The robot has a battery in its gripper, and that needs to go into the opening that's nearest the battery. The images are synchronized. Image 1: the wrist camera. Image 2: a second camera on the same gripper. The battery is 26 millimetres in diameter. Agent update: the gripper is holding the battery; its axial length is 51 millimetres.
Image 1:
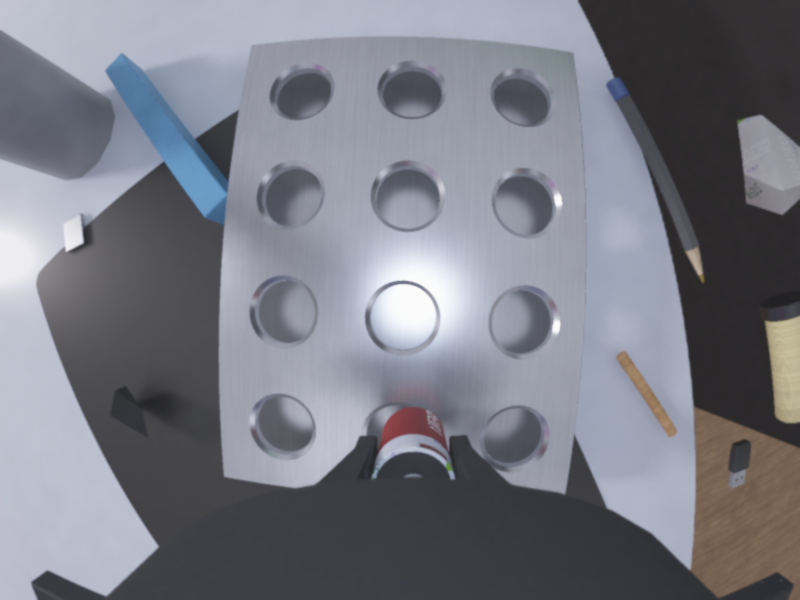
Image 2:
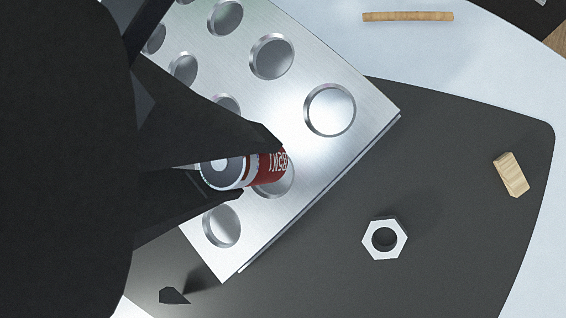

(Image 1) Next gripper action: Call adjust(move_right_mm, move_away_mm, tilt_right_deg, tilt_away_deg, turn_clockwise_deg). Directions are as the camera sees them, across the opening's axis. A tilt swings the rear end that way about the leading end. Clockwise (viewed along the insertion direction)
adjust(-6.7, 3.9, 0, 0, 0)
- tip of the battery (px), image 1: (413, 436)
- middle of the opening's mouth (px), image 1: (397, 437)
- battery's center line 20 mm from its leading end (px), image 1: (413, 452)
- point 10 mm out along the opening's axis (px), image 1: (396, 444)
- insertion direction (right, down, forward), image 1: [0.04, 0.00, 1.00]
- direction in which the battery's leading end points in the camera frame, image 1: [0.03, 0.01, 1.00]
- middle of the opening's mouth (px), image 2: (270, 173)
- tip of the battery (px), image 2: (267, 161)
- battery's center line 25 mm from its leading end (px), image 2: (247, 161)
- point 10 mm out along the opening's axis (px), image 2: (263, 173)
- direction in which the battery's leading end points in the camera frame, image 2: [0.38, 0.00, 0.93]
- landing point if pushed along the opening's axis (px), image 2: (273, 161)
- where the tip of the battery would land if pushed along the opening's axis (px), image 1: (413, 430)
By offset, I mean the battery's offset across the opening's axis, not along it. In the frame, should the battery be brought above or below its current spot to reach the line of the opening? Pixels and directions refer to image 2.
Below
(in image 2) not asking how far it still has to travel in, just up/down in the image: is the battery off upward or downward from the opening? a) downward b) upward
b
